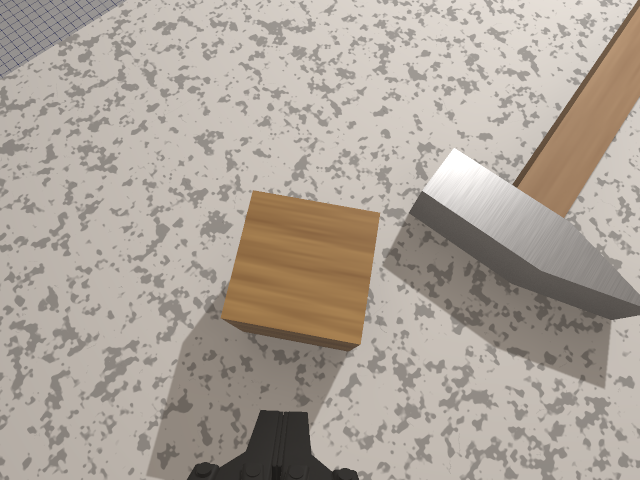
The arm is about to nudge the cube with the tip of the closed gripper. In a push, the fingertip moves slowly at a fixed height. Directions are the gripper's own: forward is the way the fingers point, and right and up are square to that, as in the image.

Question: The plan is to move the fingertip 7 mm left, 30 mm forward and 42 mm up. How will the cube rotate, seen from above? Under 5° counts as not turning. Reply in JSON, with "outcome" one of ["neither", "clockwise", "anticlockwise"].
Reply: {"outcome": "clockwise"}
